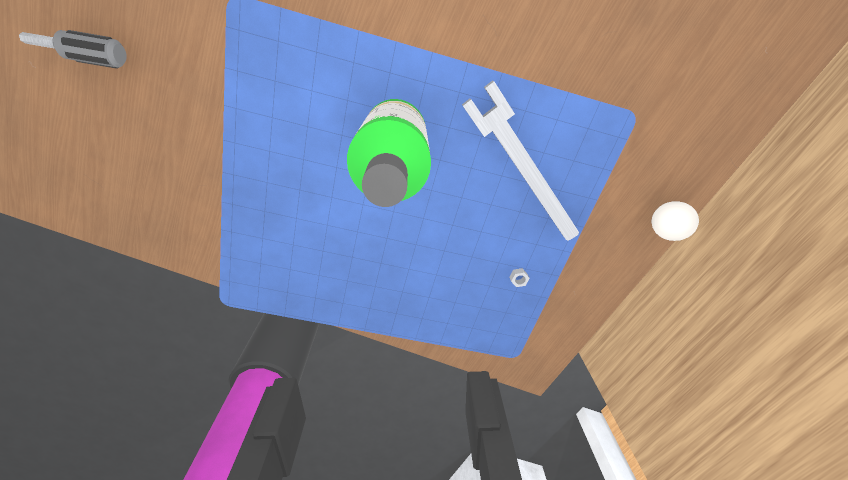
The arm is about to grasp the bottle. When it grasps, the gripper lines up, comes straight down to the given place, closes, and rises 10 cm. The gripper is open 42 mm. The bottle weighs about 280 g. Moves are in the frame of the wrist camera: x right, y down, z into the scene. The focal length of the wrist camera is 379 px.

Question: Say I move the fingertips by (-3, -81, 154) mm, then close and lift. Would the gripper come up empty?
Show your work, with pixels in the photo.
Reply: Open fingertips: (372, 178) and (436, 176)
Their height above the table: 147 mm
Way in: a finger hits the bottle at (370, 198).
Answer: Yes.
